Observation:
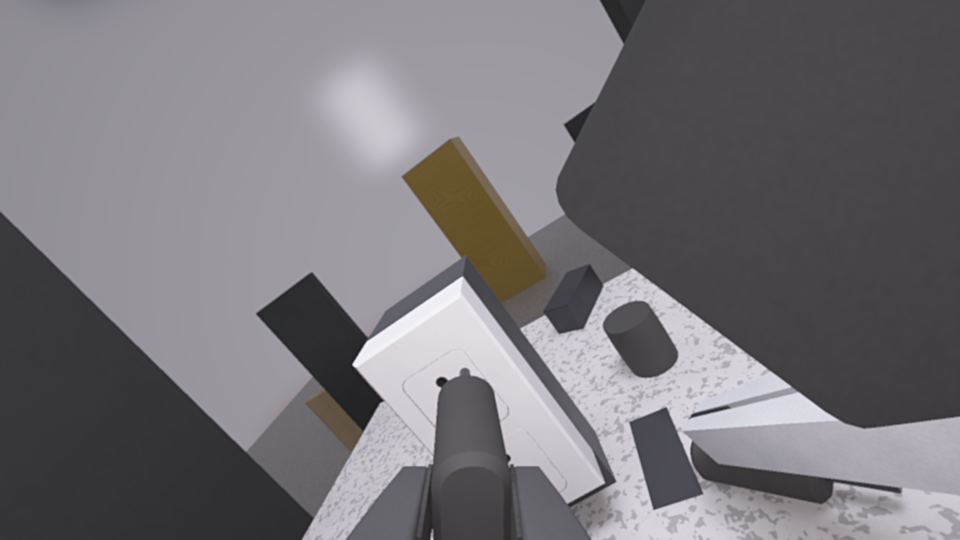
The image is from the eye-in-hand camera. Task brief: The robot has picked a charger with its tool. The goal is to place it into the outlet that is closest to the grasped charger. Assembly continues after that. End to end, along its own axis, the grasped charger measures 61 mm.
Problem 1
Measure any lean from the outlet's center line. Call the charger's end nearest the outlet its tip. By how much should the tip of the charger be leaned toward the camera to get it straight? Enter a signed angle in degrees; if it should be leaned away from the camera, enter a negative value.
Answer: 3°
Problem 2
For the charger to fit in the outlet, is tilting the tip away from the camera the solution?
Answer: No
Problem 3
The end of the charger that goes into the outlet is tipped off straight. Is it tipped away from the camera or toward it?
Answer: away
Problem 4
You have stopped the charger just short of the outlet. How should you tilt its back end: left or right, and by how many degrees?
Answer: Left, 4°
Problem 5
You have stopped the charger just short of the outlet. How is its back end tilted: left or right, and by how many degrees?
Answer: Right, 4°
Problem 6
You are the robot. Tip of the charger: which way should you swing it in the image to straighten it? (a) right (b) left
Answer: a
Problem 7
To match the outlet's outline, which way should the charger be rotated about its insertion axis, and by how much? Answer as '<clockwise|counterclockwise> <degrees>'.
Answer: counterclockwise 35
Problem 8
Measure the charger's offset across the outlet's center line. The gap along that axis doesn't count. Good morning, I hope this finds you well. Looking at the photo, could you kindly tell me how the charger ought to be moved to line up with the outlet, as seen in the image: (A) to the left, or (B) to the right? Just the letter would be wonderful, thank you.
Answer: A
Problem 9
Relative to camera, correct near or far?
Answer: Far
